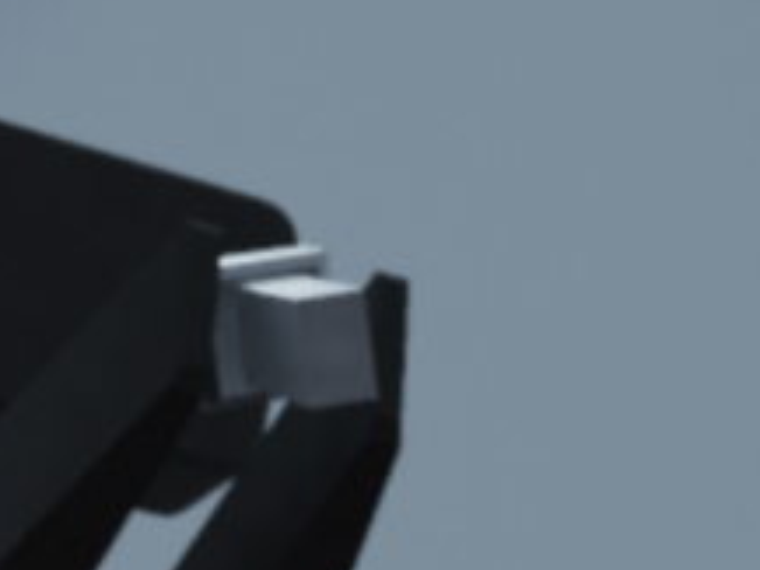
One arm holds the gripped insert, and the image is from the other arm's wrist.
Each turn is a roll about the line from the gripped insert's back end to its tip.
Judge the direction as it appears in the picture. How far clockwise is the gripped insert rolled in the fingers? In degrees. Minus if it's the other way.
-23

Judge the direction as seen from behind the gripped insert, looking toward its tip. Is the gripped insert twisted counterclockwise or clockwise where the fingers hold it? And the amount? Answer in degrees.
Clockwise, 23°
